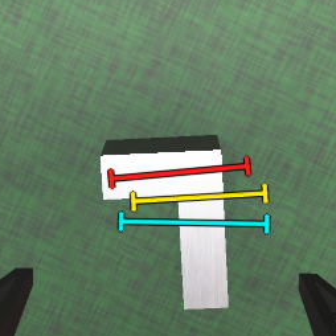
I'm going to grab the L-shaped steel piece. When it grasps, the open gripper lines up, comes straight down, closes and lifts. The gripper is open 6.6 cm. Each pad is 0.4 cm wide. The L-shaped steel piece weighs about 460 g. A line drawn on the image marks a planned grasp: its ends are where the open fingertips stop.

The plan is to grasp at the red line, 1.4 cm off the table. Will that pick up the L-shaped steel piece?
No
